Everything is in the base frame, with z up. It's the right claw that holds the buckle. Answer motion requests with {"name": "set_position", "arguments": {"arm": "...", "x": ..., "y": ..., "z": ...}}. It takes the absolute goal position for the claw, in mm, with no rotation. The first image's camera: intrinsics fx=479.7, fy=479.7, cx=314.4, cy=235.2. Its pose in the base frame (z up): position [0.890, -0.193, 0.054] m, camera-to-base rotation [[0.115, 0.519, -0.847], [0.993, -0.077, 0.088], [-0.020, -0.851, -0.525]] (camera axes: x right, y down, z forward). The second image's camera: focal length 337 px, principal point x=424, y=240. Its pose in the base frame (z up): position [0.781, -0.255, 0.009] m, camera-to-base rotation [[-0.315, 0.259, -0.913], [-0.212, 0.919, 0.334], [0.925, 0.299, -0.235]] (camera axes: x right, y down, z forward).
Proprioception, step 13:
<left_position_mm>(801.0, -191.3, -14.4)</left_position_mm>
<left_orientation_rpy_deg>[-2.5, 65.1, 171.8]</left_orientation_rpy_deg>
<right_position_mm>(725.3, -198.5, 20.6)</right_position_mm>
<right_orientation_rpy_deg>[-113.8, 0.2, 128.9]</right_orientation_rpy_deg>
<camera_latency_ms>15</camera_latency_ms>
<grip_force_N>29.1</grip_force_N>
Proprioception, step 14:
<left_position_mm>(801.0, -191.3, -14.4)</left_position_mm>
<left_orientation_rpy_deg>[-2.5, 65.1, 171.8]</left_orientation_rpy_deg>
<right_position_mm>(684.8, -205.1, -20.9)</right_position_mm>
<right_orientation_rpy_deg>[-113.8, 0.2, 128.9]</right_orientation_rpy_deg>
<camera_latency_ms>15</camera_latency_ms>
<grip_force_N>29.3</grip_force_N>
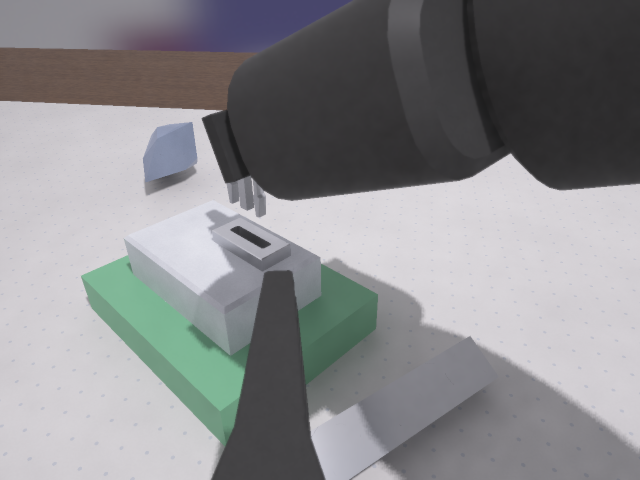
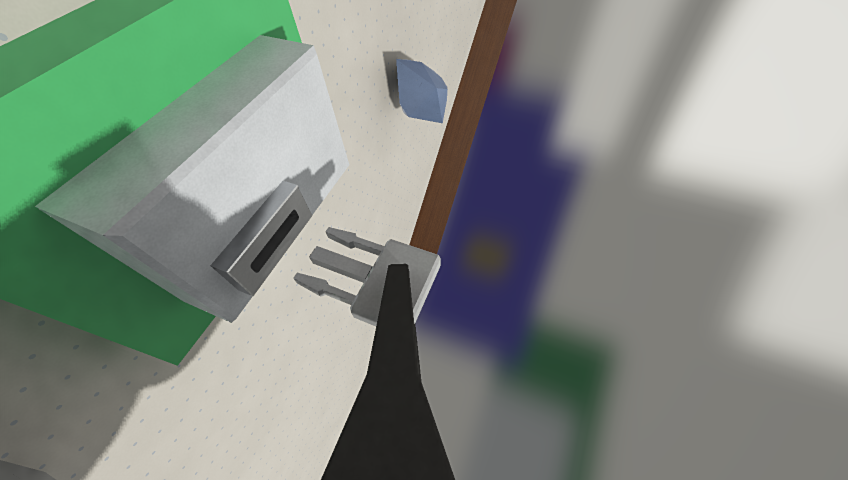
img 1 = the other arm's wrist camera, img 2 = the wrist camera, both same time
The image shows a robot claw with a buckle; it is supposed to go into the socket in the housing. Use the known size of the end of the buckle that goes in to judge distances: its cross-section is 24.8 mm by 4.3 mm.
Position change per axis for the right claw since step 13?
(-40.5, -6.6, -41.5)
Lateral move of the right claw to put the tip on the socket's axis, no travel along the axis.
{"name": "set_position", "arguments": {"arm": "right", "x": 684.6, "y": -205.2, "z": -20.9}}
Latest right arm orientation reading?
[-113.8, 0.2, 128.9]
